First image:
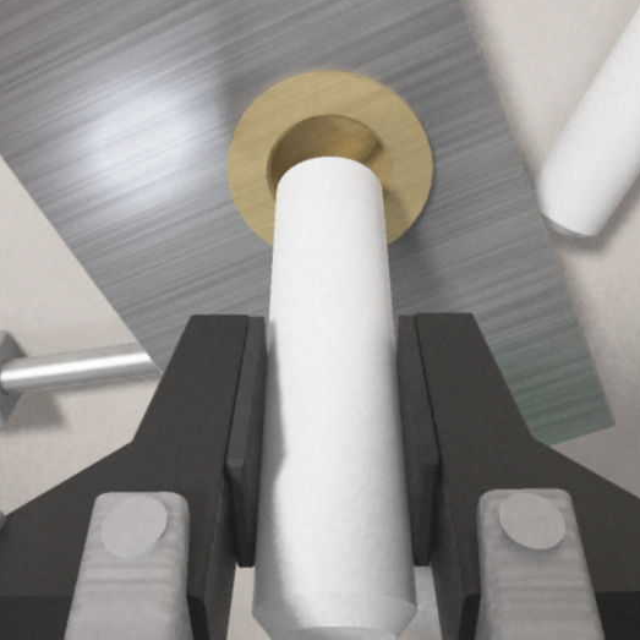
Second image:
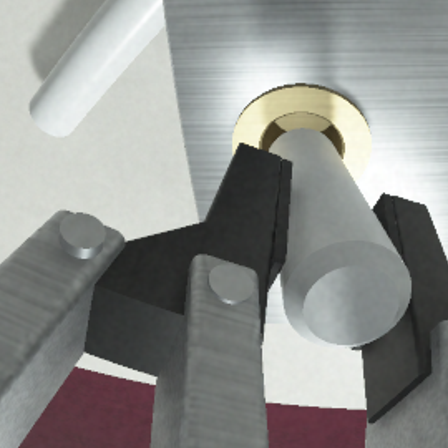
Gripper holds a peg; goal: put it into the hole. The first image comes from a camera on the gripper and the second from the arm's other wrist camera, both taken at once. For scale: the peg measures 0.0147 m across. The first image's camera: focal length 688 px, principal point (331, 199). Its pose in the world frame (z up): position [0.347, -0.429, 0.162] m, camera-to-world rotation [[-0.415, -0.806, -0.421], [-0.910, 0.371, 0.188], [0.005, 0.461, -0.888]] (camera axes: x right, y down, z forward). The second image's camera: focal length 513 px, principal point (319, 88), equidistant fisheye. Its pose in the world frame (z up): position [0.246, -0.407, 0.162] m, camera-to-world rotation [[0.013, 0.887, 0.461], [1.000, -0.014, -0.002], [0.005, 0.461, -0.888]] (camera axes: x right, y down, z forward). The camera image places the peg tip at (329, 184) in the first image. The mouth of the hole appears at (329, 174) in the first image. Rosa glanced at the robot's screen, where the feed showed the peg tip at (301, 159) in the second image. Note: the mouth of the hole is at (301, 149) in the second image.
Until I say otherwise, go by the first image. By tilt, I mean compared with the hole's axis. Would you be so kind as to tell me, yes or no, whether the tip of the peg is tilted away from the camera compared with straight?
No

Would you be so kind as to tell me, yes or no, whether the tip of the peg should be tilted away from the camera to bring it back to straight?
Yes
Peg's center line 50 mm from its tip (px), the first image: (334, 574)
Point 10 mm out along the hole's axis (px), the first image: (329, 206)
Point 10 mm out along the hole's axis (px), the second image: (300, 177)
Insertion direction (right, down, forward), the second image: [0.00, -0.46, 0.89]
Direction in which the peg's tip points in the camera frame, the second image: [-0.13, -0.16, 0.98]
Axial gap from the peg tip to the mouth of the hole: 3.7 mm
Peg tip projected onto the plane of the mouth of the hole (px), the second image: (301, 149)
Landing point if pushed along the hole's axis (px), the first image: (329, 173)

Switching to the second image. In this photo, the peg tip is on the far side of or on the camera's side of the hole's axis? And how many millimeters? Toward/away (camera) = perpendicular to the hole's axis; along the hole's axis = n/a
Far side, 0.1 mm

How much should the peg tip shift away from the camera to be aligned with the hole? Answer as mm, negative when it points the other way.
-0.1
